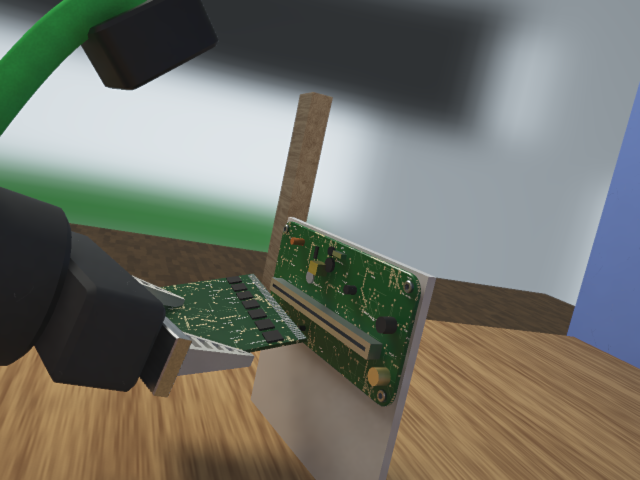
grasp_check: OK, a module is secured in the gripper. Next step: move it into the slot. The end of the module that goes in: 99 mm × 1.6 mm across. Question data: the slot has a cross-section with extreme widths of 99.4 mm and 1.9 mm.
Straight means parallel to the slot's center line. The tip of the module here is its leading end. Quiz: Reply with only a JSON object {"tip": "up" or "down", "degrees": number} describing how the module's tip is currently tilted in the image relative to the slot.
{"tip": "up", "degrees": 12}

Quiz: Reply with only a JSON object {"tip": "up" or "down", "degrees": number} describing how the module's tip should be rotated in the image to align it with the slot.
{"tip": "down", "degrees": 12}

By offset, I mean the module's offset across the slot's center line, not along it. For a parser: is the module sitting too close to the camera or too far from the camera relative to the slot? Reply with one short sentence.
It is too far from the camera.

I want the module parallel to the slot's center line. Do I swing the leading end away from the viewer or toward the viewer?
away

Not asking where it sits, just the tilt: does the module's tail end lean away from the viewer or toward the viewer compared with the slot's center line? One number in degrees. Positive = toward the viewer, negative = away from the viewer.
-14

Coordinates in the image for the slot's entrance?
x=312, y=312

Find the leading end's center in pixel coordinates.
x=276, y=302

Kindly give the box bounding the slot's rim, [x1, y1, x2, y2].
[273, 284, 362, 349]

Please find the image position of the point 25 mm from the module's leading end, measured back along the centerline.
x=228, y=310

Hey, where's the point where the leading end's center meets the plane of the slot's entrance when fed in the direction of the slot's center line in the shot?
x=307, y=303

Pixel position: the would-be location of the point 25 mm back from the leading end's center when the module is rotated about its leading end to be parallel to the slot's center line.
x=231, y=299

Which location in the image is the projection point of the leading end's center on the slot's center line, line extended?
x=280, y=310
